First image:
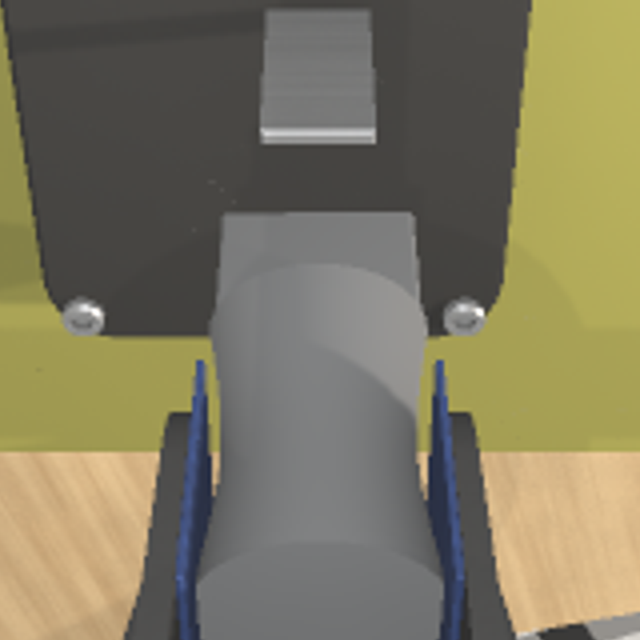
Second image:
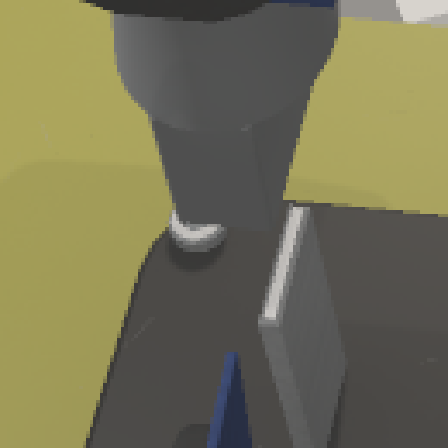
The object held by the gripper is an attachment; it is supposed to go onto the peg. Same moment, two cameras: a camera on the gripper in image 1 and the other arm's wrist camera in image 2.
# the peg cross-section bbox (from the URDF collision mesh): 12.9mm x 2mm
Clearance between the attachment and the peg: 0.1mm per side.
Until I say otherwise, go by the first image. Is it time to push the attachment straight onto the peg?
Yes. It's lined up and straight, so slide it straight on.
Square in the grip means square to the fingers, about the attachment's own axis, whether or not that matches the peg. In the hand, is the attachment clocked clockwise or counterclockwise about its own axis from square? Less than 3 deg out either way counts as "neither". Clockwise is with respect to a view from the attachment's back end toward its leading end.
neither
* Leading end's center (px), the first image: x=318, y=242
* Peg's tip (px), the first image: x=318, y=140
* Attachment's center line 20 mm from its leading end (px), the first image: x=318, y=380
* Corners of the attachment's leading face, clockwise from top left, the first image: x=222, y=211, x=413, y=210, x=410, y=272, x=226, y=272
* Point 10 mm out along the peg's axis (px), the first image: x=317, y=192
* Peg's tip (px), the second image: x=283, y=261
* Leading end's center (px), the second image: x=251, y=135
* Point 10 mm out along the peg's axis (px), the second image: x=266, y=196
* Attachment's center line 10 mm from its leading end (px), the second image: x=234, y=56
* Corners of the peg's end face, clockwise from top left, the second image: x=292, y=207, x=303, y=208, x=274, y=318, x=263, y=317
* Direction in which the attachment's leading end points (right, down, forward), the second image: [-0.01, 0.57, 0.82]
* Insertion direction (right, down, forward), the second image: [0.02, 0.56, 0.83]
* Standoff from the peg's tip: 18.6 mm
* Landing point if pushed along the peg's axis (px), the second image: x=284, y=261
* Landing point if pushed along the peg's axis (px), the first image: x=318, y=140
